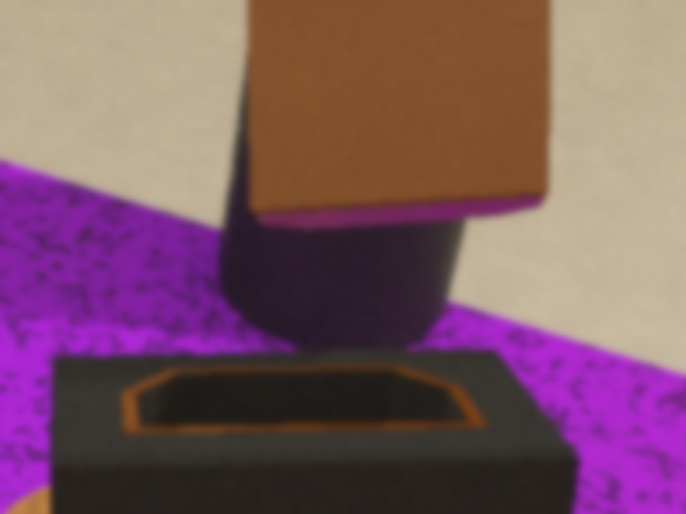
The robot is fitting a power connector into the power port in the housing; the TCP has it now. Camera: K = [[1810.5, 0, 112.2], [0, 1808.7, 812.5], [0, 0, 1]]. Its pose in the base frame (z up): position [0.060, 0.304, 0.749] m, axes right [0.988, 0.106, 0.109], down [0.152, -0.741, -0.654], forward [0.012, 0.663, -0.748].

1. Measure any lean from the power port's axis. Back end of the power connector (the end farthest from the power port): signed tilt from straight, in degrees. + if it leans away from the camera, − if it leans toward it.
17°
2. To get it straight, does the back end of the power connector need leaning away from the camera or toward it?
Toward the camera
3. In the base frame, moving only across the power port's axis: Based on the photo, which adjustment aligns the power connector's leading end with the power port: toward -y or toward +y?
-y
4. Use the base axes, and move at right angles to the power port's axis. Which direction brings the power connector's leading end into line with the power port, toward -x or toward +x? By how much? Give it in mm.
-x, 6.1 mm
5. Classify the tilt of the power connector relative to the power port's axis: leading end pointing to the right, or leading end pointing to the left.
Right
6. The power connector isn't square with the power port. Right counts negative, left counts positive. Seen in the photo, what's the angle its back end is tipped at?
4°
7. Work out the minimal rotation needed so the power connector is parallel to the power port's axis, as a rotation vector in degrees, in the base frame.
[17, 4, 2]
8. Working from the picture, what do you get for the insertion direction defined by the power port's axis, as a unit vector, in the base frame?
[0.15, -0.32, -0.94]
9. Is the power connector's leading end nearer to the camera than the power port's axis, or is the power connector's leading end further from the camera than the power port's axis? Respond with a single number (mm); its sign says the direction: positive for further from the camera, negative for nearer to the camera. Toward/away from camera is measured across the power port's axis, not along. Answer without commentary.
13.0
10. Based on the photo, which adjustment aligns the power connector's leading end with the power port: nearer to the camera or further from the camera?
Nearer
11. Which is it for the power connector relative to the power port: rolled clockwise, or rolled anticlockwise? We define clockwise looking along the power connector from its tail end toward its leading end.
Clockwise
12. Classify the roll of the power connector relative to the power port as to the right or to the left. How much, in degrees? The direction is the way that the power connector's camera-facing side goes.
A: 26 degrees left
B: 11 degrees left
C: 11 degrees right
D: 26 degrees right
B
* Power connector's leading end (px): [400, 214]
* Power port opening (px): [294, 397]
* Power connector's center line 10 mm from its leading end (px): [399, 31]
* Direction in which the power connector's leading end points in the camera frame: [0.04, 0.98, 0.21]
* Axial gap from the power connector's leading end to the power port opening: 7.1 mm
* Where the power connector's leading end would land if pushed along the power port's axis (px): [392, 337]
